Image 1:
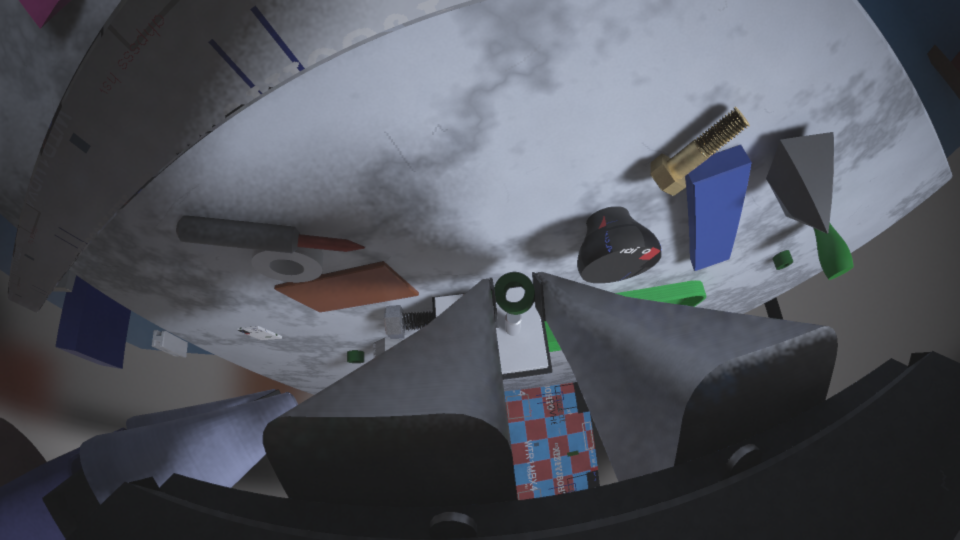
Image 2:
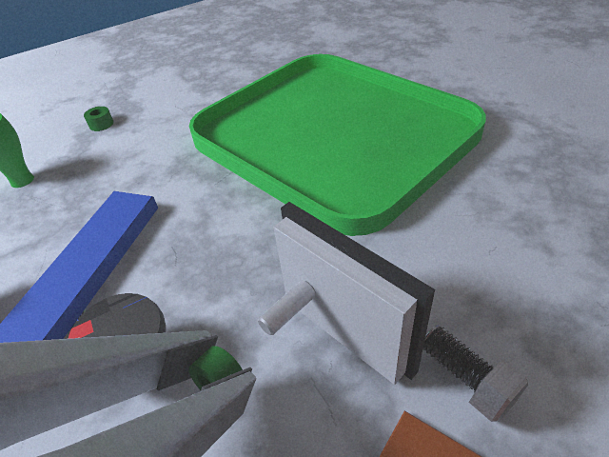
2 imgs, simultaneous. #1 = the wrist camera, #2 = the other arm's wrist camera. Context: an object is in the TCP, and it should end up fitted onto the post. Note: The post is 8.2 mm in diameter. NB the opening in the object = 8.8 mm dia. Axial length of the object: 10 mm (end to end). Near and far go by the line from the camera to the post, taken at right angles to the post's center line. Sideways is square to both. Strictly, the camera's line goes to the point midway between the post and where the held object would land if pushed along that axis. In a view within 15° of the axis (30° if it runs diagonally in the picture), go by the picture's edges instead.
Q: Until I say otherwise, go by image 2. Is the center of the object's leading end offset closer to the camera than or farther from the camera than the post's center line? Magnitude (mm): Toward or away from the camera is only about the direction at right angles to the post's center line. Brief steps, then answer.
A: Image 2: leading end at x=227, y=364, post at x=264, y=327
Image 1: leading end at x=516, y=295, post at x=513, y=316
Let g be the gap along the axis, d the offset away from image 2's camera, and s the offset downward in image 2
s ≈ 1.1 mm
In image 2 it looks 17.9 mm out along the axis: 0.96 g + 0.28 d = 17.9
In image 1 it looks 9.4 mm out along the axis: 0.28 g + 0.91 d + 0.31 s = 9.4
Solving: g = 17.3 mm, d = 4.6 mm
Answer: farther, 4.6 mm

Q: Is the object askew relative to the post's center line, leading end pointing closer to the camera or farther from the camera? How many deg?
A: farther, 12°

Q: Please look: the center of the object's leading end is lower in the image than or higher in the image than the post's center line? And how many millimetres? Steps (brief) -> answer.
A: Leading end at x=227, y=364, post at x=264, y=327
Gap along the axis ≈ 17.2 mm
Pushed straight on, it lands at x=263, y=332
Its miss has a component of 3.1 px down in the image
Scale that way ≈ 2.77 px/mm
Offset = 3.1 / 2.77 = 1.1 mm
Answer: lower, 1.1 mm
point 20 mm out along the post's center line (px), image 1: x=514, y=304
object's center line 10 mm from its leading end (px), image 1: x=513, y=291
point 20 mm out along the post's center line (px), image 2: x=221, y=366
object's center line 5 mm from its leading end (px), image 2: x=217, y=374
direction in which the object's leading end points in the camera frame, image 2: [0.59, -0.49, 0.64]
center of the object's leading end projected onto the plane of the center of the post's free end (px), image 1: x=515, y=307
